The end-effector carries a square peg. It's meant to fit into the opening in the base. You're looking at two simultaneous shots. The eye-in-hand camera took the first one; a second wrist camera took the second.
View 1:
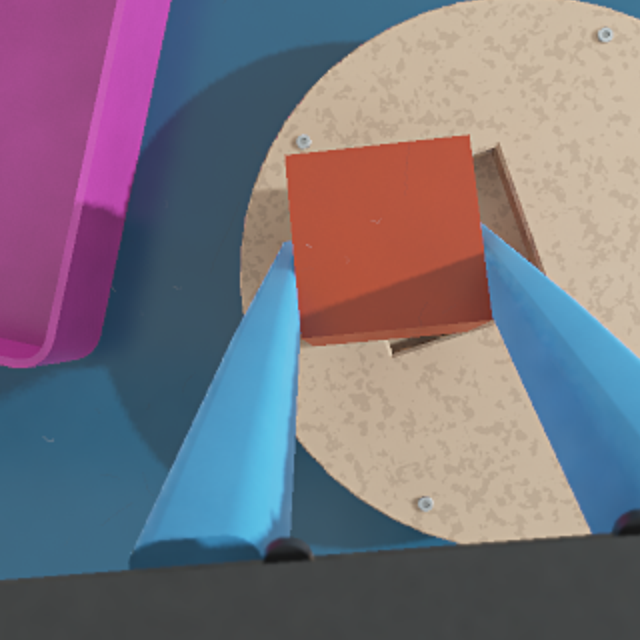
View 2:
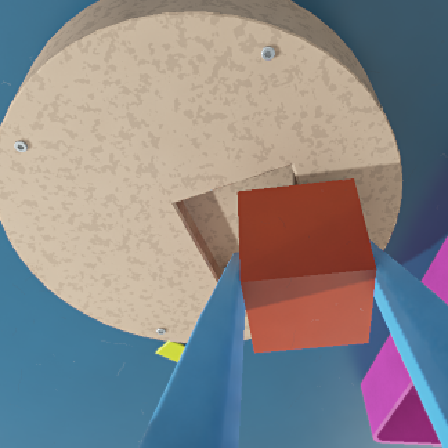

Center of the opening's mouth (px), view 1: (444, 250)
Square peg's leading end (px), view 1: (381, 263)
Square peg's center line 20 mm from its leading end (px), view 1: (383, 251)
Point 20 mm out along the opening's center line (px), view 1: (451, 244)
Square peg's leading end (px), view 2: (297, 226)
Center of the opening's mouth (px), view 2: (252, 230)
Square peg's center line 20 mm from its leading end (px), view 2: (303, 265)
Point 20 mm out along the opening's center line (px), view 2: (255, 265)
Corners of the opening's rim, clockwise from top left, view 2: (175, 204), (291, 166), (322, 253), (219, 282)
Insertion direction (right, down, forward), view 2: [-0.05, -0.71, 0.70]
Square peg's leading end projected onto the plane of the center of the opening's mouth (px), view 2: (296, 220)
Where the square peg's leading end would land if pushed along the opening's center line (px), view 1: (381, 264)
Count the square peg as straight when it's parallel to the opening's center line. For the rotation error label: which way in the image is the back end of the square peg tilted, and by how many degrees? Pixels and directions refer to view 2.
Left, 2°
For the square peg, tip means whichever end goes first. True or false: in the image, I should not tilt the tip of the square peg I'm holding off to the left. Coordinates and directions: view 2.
False
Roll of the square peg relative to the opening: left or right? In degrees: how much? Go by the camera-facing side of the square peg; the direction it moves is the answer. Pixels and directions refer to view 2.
13° right
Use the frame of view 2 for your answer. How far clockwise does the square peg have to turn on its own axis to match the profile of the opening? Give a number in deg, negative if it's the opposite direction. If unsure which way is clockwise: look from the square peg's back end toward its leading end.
-13
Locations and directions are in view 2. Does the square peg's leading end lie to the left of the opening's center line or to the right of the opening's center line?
Right
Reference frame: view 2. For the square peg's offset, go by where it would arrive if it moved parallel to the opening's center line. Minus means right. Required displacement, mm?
17.5 mm
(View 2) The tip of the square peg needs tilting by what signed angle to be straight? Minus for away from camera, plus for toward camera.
-5°
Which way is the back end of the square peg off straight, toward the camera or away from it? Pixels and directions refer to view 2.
Away from the camera, by 5°.
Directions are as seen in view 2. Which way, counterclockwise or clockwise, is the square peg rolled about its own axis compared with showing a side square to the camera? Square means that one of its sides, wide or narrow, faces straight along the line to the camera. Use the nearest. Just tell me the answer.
Clockwise
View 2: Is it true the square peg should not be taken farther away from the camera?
No
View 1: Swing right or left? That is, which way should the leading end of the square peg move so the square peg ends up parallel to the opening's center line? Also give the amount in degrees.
1° right
